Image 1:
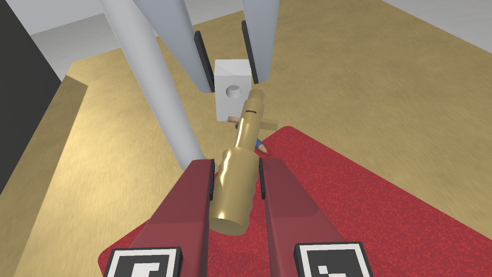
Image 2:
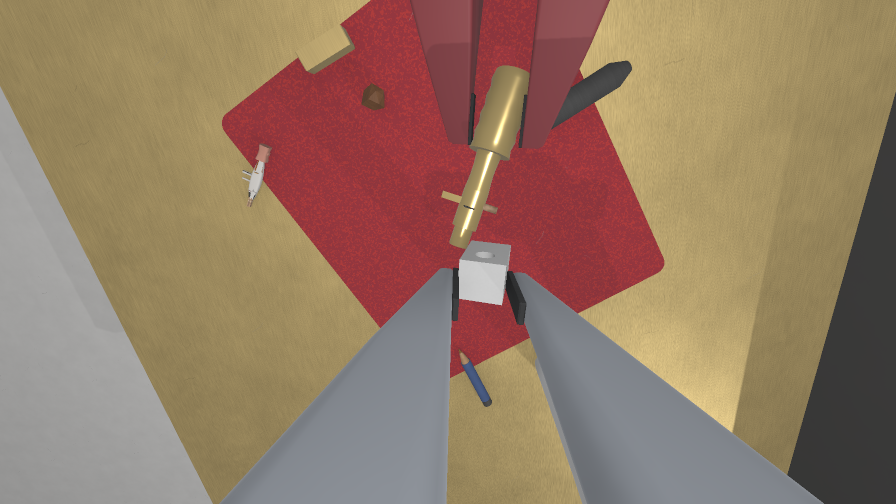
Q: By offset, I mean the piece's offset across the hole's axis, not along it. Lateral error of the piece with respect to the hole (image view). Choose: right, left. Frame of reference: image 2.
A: Left

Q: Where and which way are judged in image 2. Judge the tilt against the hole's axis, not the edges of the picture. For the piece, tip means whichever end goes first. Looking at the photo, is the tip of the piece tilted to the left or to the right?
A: To the left.

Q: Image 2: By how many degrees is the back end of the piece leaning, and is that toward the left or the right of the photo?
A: 14.5°, toward the right.

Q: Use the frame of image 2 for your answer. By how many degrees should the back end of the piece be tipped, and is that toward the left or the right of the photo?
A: 14.5°, toward the left.

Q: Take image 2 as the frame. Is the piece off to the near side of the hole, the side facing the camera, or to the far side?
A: far

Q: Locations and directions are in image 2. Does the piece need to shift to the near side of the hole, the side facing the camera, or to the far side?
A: near

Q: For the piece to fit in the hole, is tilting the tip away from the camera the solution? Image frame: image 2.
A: Yes
